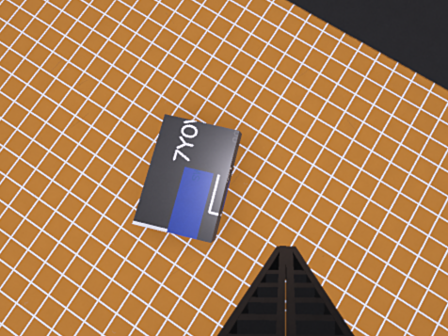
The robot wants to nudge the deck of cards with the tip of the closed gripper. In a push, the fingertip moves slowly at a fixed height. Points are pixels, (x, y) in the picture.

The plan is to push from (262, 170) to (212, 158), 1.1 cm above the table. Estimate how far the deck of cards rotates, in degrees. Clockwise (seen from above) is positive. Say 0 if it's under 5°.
-15

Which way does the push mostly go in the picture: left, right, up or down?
left
